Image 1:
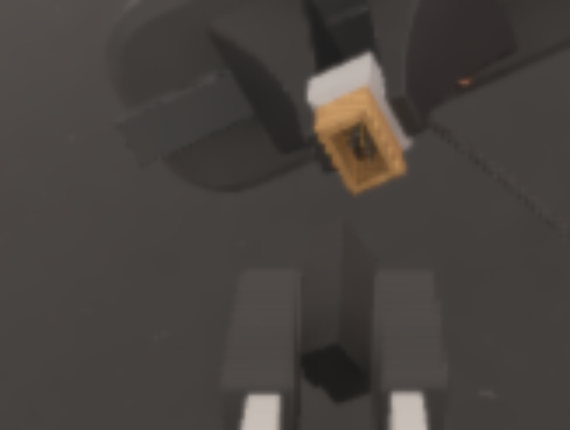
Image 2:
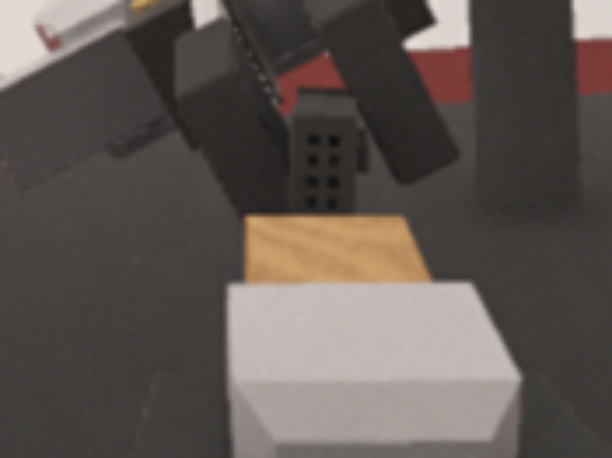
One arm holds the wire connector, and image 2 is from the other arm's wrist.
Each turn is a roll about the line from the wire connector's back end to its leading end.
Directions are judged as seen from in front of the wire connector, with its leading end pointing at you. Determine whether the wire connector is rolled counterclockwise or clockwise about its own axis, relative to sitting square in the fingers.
Clockwise
